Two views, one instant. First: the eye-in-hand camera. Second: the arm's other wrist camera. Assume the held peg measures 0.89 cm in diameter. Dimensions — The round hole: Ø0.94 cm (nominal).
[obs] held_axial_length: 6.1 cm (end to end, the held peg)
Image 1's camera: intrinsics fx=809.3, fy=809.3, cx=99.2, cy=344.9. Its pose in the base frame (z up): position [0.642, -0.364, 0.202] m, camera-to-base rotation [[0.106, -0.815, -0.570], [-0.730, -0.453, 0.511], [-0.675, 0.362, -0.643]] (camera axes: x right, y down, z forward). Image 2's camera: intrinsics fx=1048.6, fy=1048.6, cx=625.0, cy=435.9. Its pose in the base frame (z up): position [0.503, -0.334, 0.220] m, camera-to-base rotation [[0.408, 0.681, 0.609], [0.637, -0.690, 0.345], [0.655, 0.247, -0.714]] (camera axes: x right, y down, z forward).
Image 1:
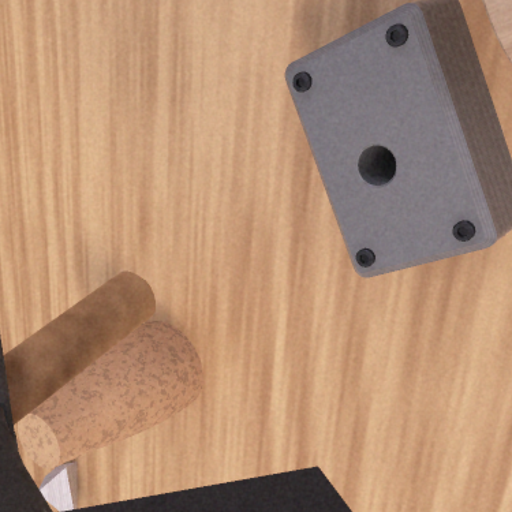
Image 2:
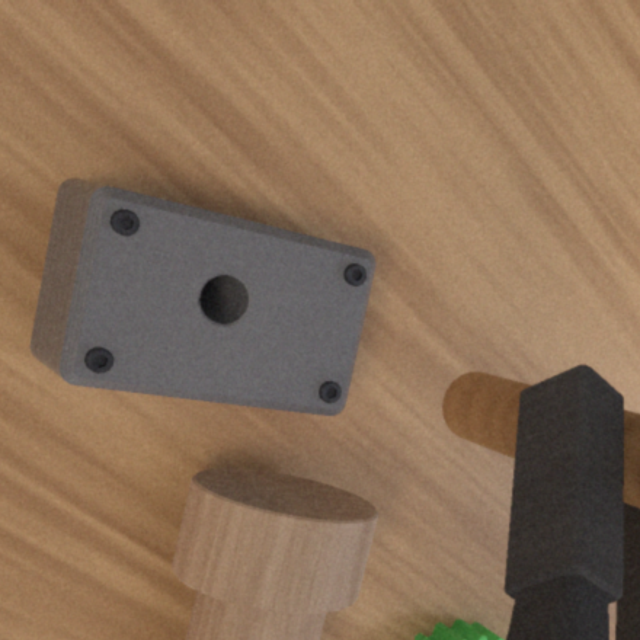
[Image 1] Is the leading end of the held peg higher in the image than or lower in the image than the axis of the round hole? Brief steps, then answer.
Leading end at (138, 292), round hole at (375, 166)
Gap along the axis ≈ 87.3 mm
Pushed straight in, it lands at (379, 172)
Its miss has a component of 7.6 px down in the image
Scale that way ≈ 4.3 px/mm
Offset = 7.6 / 4.3 = 1.8 mm
So: Lower
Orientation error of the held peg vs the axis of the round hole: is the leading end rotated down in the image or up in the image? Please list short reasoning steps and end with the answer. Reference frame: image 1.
Leading end at (138, 292)
20 mm back along its center line: (54, 355)
If it were straight, that would be at (51, 335)
The difference has a component of 19.1 px down in the image
At about 6.74 px/mm, that's 19.1 / 6.74 = 2.8 mm
Its tail end leans asin(2.8 / 20) = 8° that way, so its leading end points up in the image
So: Up
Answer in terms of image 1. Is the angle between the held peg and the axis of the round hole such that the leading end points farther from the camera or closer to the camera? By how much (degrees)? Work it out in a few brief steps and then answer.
Leading end at (138, 292)
20 mm back along its center line: (54, 355)
If it were straight, that would be at (51, 335)
The difference has a component of 6.5 px farther from the camera
At about 4.07 px/mm, that's 6.5 / 4.07 = 1.6 mm
Its tail end leans asin(1.6 / 20) = 5° that way, so its leading end points closer to the camera
So: Closer, 5°
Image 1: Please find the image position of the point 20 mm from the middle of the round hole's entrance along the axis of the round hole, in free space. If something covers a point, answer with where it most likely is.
(333, 186)
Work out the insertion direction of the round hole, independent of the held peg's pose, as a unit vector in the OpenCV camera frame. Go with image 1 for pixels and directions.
[0.67, -0.36, 0.64]
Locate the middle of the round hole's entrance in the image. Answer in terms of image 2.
(225, 300)
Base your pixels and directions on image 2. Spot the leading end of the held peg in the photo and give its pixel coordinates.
(470, 404)
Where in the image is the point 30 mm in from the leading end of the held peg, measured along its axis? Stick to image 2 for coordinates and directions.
(594, 445)
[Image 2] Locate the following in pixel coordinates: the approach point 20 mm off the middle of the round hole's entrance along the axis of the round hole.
(269, 317)
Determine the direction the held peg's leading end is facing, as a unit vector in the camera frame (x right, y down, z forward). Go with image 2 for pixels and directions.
[-0.55, -0.17, 0.82]
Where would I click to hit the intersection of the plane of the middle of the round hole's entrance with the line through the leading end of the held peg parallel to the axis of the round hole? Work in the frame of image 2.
(216, 300)
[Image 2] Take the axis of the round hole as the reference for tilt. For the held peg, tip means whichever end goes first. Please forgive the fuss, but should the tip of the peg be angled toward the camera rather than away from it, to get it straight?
Yes
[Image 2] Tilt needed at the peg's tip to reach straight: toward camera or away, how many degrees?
Toward, 9°
